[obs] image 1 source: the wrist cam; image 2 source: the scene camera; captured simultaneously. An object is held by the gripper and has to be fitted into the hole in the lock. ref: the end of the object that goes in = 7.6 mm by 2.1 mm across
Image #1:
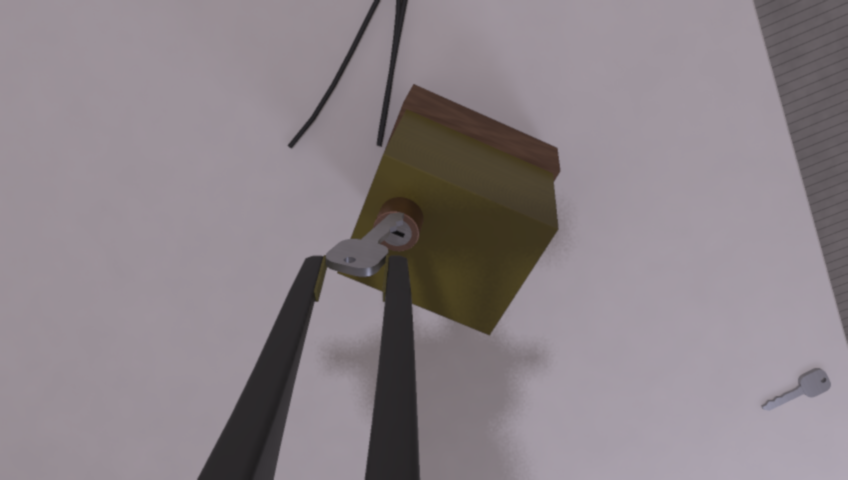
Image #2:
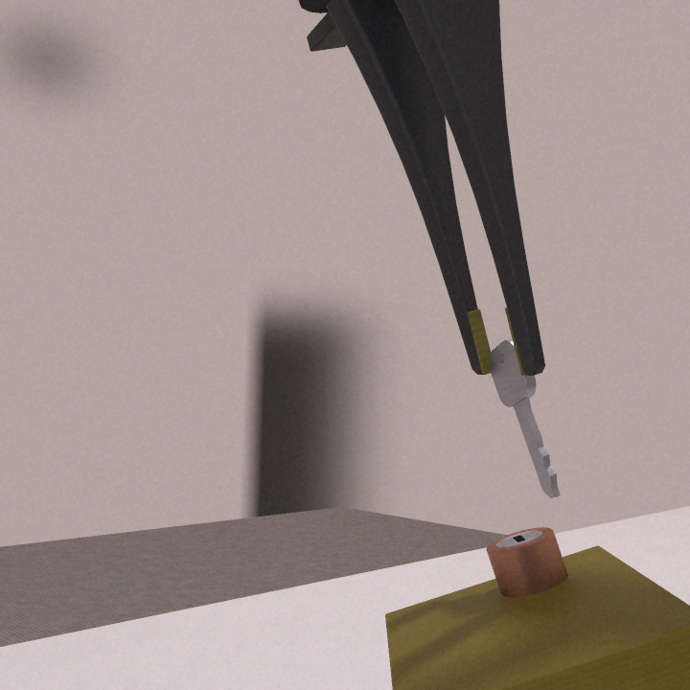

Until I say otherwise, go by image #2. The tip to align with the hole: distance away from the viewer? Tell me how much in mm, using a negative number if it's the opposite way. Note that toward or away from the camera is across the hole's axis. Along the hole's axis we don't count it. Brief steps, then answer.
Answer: Image #2: tip at [555, 497], hole at [519, 538]
Image #1: tip at [401, 215], hole at [395, 232]
Let g be the gap along the axis, d the offset away from image #2's camera, and s the offset to the right in image #2
s ≈ 13.5 mm
In image #2 it looks 8.3 mm out along the axis: 0.98 g + 0.22 d - 0.01 s = 8.3
In image #1 it looks -0.2 mm across the axis (right is positive): -0.98 d + 0.2 s = -0.2
Solving: g = 7.9 mm, d = 3.0 mm
Final answer: -3.0
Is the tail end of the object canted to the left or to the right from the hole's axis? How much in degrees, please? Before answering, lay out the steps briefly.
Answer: Tip at [555, 497]
30 mm back along its center line: [520, 399]
If it were straight, that would be at [522, 397]
The difference has a component of 1.1 px to the left
At about 3.46 px/mm, that's 1.1 / 3.46 = 0.3 mm
Its tail end leans asin(0.3 / 30) = 1° that way, so its tip points to the right
Final answer: Left, 1°
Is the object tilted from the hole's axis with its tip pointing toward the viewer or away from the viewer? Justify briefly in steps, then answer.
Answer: If it were straight, the object would be seen about 79° from end-on
It's seen about 93° from end-on
Its tail end leans 93 - 79 = 14° away from the viewer, so its tip points toward the viewer
Final answer: Toward
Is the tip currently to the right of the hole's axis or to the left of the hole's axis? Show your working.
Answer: Tip at [555, 497], hole at [519, 538]
Gap along the axis ≈ 7.9 mm
Pushed straight in, it lands at [564, 523]
Its miss has a component of 47.8 px to the right
Scale that way ≈ 3.54 px/mm
Offset = 47.8 / 3.54 = 13.5 mm
Final answer: Right
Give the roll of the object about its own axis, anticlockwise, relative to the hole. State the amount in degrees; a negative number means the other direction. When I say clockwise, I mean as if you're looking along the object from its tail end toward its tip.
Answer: 20
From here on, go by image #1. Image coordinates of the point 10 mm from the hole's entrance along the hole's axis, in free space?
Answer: [391, 245]
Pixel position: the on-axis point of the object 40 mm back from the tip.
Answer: [355, 258]
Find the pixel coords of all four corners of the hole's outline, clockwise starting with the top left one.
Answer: [388, 226], [405, 233], [403, 238], [386, 230]
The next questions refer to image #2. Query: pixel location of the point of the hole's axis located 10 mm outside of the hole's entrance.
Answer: [508, 505]
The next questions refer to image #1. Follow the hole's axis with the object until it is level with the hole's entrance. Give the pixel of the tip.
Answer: [405, 205]
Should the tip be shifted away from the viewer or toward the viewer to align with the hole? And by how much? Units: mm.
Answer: Away, 13.8 mm
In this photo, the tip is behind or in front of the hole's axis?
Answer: In front
